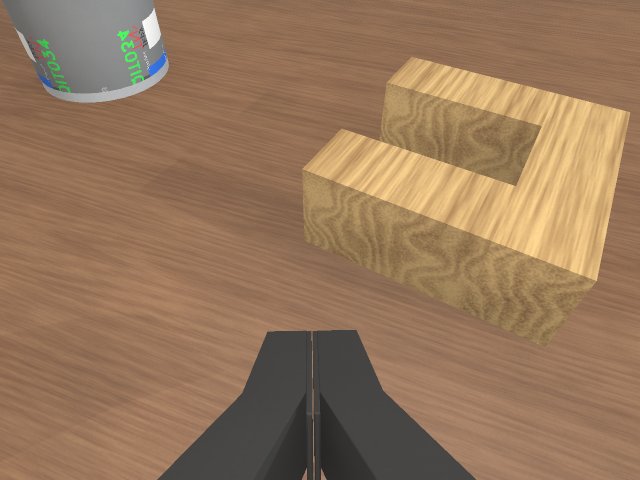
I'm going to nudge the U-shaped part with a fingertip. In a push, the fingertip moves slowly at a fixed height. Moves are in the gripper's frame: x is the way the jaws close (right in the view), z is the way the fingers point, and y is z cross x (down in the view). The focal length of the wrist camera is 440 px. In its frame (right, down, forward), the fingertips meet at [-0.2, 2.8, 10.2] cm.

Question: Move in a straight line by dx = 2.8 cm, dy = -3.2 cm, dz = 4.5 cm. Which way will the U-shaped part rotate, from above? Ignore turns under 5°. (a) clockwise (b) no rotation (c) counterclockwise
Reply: a

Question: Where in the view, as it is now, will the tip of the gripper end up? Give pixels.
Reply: [398, 198]

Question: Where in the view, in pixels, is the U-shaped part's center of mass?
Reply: [481, 181]

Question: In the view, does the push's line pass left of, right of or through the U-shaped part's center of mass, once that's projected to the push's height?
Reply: Left of it

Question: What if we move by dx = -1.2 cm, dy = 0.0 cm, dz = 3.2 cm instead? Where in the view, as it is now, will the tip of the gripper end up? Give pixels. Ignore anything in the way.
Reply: [272, 311]
